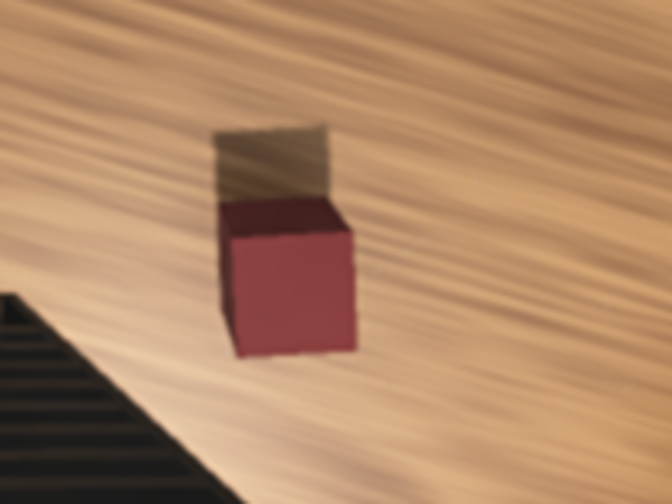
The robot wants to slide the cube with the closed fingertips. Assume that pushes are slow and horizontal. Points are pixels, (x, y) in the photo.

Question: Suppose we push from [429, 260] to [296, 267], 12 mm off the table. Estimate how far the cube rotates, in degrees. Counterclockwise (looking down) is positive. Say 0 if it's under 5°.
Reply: 0
